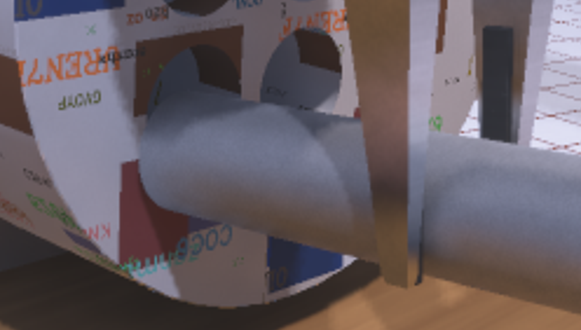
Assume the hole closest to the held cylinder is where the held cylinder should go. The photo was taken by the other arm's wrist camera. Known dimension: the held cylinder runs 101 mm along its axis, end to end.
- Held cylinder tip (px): (183, 150)
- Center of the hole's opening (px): (195, 108)
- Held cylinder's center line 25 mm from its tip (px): (283, 171)
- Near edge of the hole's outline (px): (151, 93)
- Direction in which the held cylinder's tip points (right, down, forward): [-0.71, -0.12, 0.70]
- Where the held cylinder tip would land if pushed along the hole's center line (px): (178, 149)
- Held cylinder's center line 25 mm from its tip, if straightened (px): (280, 185)
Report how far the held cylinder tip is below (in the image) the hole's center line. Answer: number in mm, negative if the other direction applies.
+8.3
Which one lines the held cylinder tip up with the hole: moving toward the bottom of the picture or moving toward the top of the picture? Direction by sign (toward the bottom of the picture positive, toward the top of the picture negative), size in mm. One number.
-8.3
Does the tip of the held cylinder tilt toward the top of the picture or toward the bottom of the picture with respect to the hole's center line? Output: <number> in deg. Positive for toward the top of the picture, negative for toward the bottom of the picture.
-5.6
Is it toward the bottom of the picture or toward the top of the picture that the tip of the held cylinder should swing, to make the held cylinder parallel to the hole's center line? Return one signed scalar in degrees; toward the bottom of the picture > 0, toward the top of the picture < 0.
-5.6
